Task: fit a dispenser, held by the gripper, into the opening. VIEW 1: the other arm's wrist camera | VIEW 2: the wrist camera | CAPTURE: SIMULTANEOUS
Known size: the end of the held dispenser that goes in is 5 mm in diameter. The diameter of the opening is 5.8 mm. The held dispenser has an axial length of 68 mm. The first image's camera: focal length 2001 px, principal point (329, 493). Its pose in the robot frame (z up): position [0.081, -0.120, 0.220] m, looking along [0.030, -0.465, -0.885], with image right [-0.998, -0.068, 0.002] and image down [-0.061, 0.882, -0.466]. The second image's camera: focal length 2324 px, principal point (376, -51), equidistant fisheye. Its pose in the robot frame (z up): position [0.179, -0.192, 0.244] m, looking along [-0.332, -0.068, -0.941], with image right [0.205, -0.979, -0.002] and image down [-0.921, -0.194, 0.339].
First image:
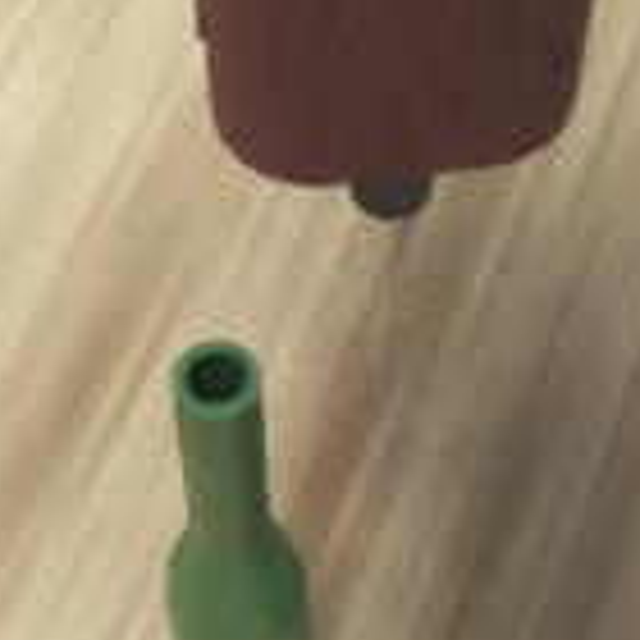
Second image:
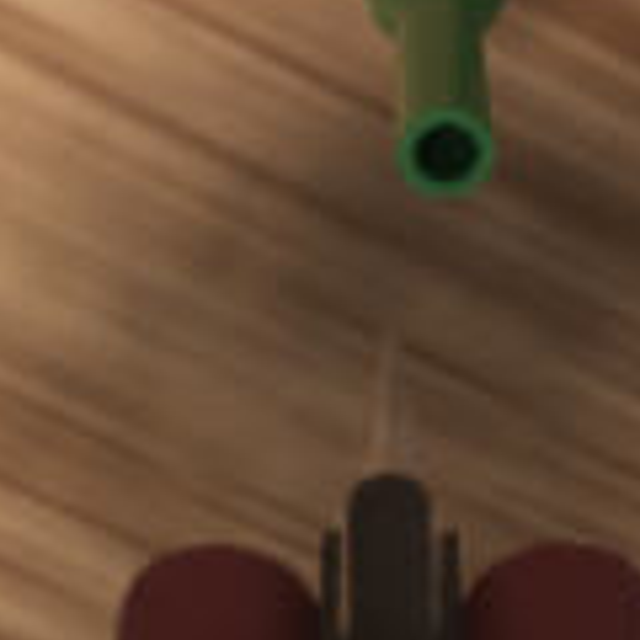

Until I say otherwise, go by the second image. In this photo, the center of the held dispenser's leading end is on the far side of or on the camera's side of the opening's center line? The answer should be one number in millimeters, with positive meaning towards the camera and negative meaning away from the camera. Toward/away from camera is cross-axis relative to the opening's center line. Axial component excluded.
-14.3

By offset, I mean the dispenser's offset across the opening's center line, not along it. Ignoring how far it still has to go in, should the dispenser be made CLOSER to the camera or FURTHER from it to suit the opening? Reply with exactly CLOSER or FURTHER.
CLOSER
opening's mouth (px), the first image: (216, 378)
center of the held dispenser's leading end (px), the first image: (381, 369)
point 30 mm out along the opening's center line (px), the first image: (198, 181)
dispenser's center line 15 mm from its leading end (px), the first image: (386, 273)
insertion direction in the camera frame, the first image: [0.00, 0.47, 0.88]
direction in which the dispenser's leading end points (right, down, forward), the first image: [0.00, 0.47, 0.88]
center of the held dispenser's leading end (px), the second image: (388, 335)
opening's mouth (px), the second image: (446, 153)
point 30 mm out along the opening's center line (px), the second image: (456, 322)
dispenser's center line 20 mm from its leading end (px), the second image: (389, 459)
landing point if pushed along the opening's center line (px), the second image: (388, 300)
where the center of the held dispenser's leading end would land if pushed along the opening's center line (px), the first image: (379, 405)
